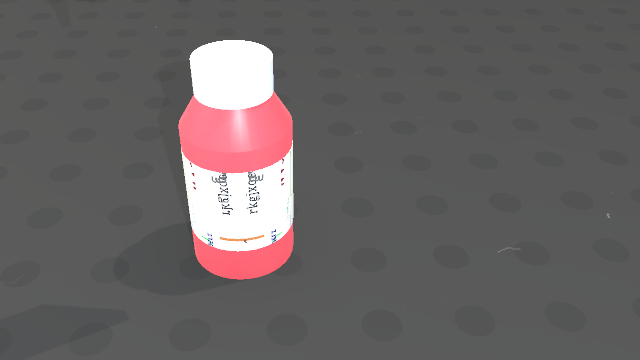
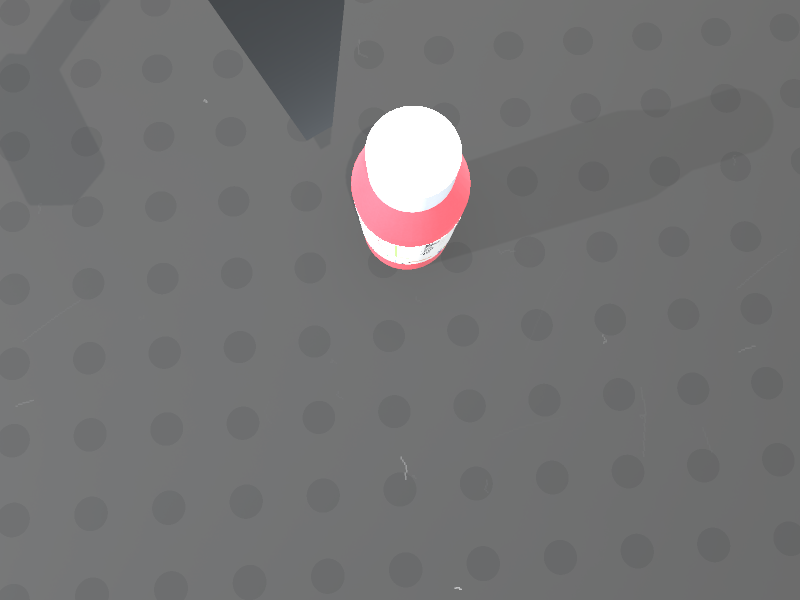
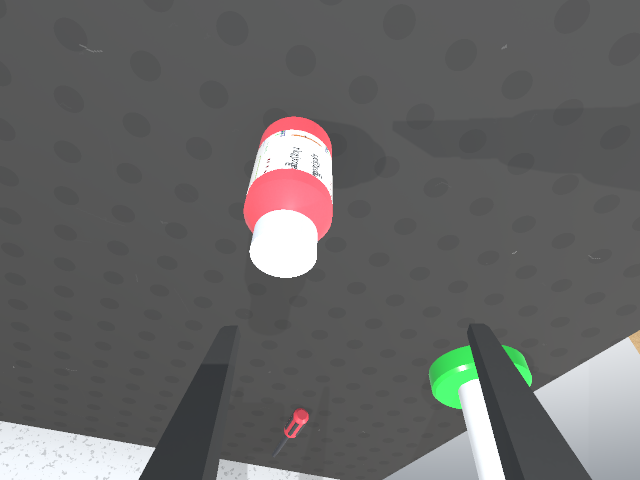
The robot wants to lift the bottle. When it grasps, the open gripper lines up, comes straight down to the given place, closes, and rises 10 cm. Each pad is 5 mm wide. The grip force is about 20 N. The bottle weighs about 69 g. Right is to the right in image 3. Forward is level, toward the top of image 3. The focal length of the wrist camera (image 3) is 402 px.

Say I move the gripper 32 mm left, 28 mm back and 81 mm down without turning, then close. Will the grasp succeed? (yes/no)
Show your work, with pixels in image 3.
Open fingertips: (208, 217) and (340, 215)
Their height above the table: 59 mm
Way in: clear.
The fingers overlap it by 26 mm from their tips.
Width at the pads: 40 mm
Once gripped, the pads press on it head-on.
Weight: about 69 g
Center of mass: (291, 188), 1 mm horizontally from the middle of where it's gripped
The pads can hold that.
Answer: yes

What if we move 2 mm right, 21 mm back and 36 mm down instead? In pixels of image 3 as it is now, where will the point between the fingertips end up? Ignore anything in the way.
(350, 280)

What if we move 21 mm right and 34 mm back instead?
(412, 390)

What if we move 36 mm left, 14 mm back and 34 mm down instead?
(246, 270)

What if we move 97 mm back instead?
(340, 459)

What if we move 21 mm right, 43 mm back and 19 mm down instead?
(400, 354)

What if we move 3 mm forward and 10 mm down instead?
(351, 292)

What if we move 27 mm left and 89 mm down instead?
(282, 156)
